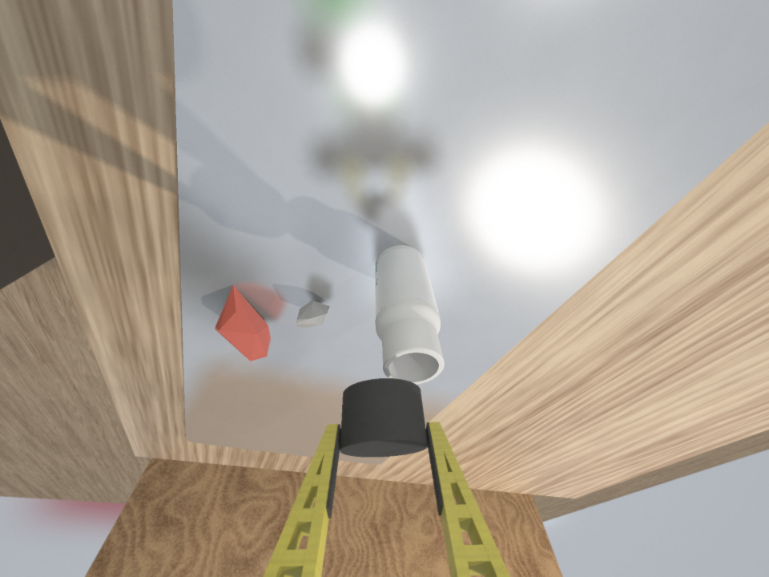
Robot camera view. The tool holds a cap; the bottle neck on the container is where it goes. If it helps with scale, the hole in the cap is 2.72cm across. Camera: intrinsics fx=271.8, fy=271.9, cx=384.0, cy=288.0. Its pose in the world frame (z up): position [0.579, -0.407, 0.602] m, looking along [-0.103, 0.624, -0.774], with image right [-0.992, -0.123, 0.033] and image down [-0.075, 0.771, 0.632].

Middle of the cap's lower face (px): (381, 393)
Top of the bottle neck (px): (413, 368)
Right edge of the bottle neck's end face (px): (443, 366)
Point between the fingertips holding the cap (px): (383, 428)
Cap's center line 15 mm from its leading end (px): (383, 436)
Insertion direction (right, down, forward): [-0.03, -0.63, 0.77]
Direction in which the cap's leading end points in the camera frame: [-0.05, -0.77, 0.64]
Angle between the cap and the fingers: 21.7 deg
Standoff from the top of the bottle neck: 11.4 mm
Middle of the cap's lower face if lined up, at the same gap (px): (417, 393)
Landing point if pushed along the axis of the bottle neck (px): (381, 367)

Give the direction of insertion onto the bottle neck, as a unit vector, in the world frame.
[0.00, 0.00, -1.00]

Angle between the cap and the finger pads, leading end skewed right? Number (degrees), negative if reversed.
-1.6

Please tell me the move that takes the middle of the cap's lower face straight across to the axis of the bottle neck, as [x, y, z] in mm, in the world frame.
[-13.8, -0.6, 0.0]

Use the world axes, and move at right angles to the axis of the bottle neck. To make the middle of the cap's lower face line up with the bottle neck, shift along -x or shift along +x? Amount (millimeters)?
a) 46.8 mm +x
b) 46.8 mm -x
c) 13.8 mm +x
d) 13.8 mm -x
d

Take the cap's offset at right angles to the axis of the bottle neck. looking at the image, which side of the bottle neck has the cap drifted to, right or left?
left

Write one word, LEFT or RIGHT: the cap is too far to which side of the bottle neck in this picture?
LEFT

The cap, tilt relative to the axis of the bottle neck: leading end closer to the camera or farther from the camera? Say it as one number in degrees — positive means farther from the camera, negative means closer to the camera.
-10.9

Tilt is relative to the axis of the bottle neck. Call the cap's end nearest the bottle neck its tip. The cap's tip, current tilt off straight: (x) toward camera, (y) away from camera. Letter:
x

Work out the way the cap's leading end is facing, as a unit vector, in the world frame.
[0.04, -0.18, -0.98]

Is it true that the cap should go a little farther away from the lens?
Yes

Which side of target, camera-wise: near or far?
Near.
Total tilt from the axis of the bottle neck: 10.9 deg
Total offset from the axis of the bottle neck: 13.8 mm
